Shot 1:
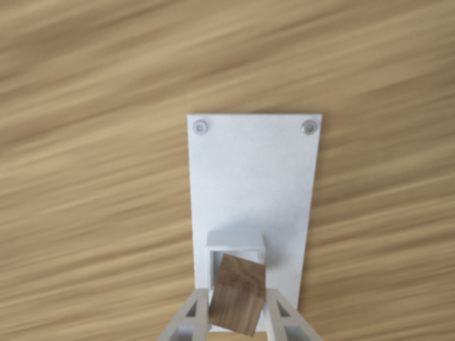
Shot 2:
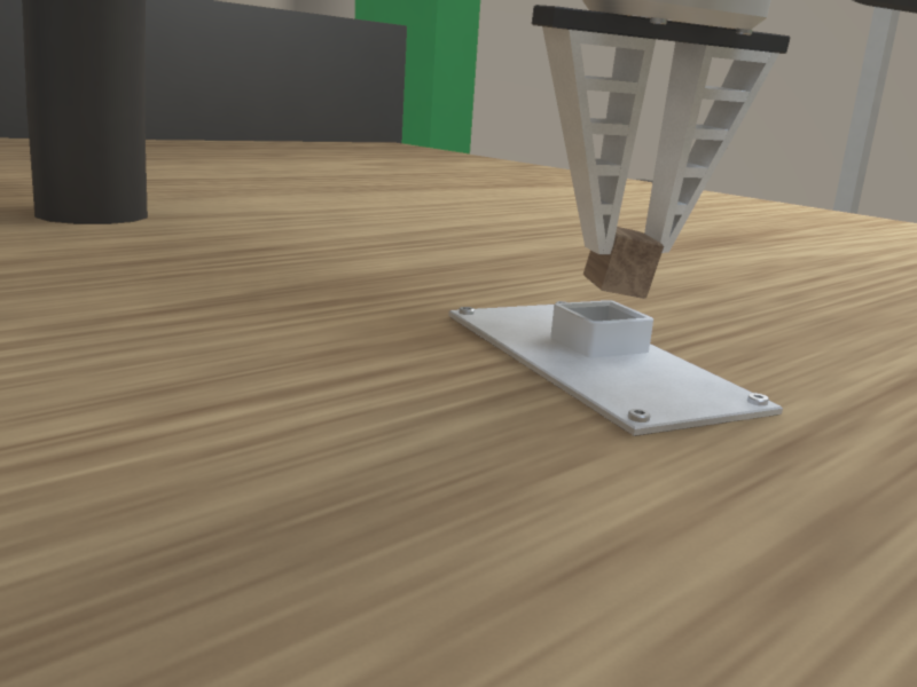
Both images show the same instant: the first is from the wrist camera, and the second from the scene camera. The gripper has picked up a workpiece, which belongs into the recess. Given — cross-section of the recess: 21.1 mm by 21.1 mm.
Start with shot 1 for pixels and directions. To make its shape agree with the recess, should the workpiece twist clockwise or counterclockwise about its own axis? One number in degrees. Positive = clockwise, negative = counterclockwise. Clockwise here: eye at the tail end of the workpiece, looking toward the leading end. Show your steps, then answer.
Across its leading end, its midline runs from [220, 270] to [258, 281]
Matched to the recess, that would run from [220, 274] to [259, 277]
So it's rolled about 12° clockwise
So: -12
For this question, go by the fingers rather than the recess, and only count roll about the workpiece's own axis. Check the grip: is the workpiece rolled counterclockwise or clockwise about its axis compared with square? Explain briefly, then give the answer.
Across its leading end, its midline runs from [220, 270] to [258, 281]
Square in the fingers, that would run from [220, 274] to [259, 277]
So it's rolled about 13° clockwise
So: clockwise
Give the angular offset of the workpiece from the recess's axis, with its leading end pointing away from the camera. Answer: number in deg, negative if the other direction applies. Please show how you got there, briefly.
Leading end at [239, 276]
20 mm back along its center line: [234, 310]
If it were straight, that would be at [242, 315]
The difference has a component of 4.8 px closer to the camera
At about 2.09 px/mm, that's 4.8 / 2.09 = 2.3 mm
Its tail end leans asin(2.3 / 20) = 7° that way, so its leading end points farther from the camera
So: 7
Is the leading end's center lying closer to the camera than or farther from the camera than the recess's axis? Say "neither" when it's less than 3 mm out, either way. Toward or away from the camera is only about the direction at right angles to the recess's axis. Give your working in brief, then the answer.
Shot 1: leading end at [239, 276], recess at [235, 270]
Shot 2: leading end at [613, 287], recess at [602, 310]
Let g be the gap along the axis, d the offset away from shot 1's camera, and s the offset to the right in shot 1
s ≈ 1.9 mm
In shot 1 it looks 2.1 mm out along the axis: 0.65 g + 0.76 d - 0.01 s = 2.1
In shot 2 it looks 9.0 mm out along the axis: 0.97 g + 0.19 d - 0.16 s = 9.0
Solving: g = 10.9 mm, d = -6.5 mm
So: closer
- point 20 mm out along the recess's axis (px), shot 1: [237, 305]
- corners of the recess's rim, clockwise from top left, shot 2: [564, 305], [609, 302], [642, 316], [595, 320]
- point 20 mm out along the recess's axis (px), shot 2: [609, 258]
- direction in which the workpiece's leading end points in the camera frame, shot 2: [-0.25, 0.92, 0.32]
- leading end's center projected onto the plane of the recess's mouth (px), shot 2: [610, 315]
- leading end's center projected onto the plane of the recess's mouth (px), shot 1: [238, 259]
